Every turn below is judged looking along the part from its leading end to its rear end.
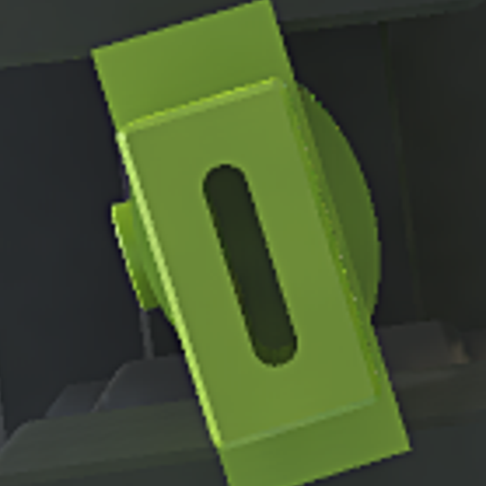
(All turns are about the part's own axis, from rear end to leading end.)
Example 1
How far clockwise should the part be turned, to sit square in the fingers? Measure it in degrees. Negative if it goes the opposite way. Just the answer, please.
+10

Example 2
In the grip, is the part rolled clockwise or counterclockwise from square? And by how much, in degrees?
Counterclockwise, 10°
